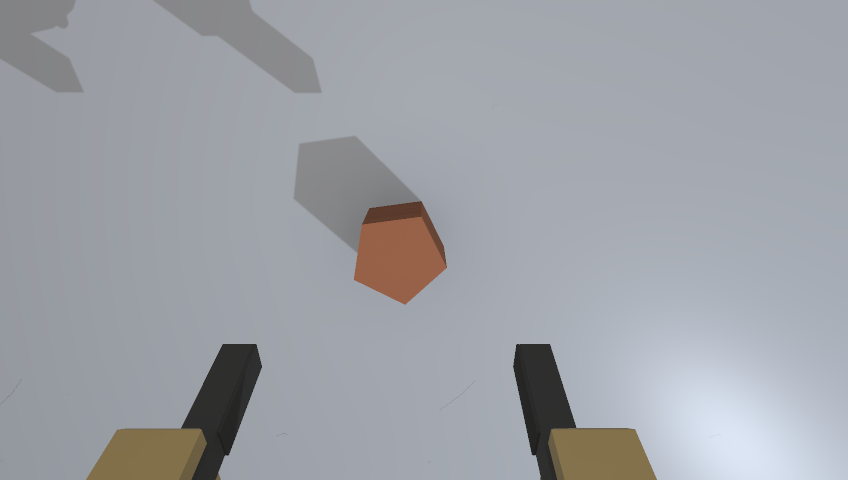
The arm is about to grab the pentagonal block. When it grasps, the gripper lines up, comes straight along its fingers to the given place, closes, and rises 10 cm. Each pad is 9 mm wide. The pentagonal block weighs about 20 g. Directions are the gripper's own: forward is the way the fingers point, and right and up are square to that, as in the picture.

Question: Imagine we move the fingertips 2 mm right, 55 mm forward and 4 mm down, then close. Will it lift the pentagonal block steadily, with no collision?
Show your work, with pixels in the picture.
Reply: Open fingertips: [308, 258] and [496, 258]
Their height above the table: 19 mm
Way in: clear.
The fingers overlap it by 8 mm from their tips.
Width at the pads: 34 mm
Once gripped, the pads press on it head-on.
Weight: about 20 g
Center of mass: [399, 248]
The pads can hold that.
Answer: Yes.

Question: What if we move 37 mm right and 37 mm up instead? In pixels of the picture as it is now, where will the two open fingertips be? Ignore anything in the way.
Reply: [381, 245] and [679, 245]
